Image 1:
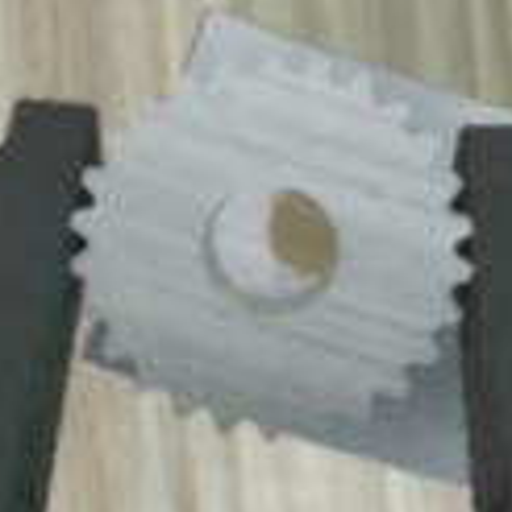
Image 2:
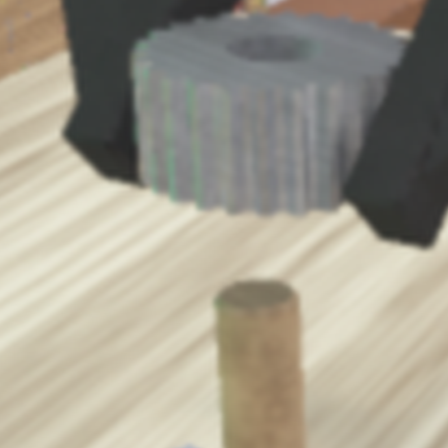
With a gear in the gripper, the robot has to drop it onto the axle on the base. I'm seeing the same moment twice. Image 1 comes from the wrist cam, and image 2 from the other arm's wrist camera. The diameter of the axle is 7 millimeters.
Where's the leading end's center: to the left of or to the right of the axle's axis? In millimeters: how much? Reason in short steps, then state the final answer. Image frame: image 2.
Leading end at (278, 168), axle at (256, 293)
Gap along the axis ≈ 11.1 mm
Pushed straight on, it lands at (284, 300)
Its miss has a component of 27.6 px to the right
Scale that way ≈ 12.48 px/mm
Offset = 27.6 / 12.48 = 2.2 mm
So: Right, 2.2 mm

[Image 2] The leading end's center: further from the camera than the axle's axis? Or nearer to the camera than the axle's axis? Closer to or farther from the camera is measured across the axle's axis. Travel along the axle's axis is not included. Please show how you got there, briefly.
Leading end at (278, 168), axle at (256, 293)
Gap along the axis ≈ 11.1 mm
Pushed straight on, it lands at (284, 300)
Its miss has a component of 8.5 px nearer to the camera
Scale that way ≈ 4.99 px/mm
Offset = 8.5 / 4.99 = 1.7 mm
So: Nearer
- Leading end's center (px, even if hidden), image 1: (274, 238)
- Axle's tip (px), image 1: (316, 230)
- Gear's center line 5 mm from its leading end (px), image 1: (272, 244)
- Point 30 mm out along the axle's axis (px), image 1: (332, 268)
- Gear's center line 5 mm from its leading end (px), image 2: (276, 105)
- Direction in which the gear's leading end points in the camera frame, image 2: [-0.02, 0.90, 0.44]
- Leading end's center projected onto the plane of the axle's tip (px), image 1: (275, 227)

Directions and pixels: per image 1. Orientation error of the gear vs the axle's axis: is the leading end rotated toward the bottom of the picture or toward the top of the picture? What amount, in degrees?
0°

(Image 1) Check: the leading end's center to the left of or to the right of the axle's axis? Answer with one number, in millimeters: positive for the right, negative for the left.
-2.8

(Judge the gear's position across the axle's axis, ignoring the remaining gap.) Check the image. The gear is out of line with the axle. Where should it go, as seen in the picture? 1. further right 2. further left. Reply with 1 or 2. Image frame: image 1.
1
